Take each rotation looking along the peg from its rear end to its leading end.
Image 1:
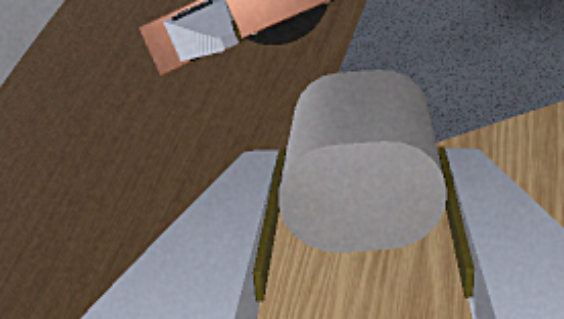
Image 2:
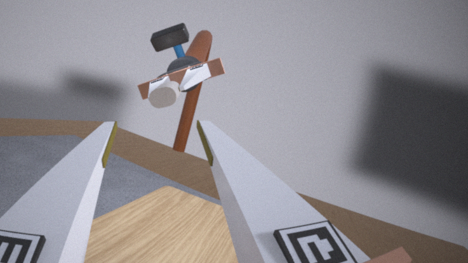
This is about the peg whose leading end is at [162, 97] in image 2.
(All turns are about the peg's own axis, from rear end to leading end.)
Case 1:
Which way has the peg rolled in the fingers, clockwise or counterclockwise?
Counterclockwise

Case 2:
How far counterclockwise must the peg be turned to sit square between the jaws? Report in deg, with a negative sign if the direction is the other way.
-4
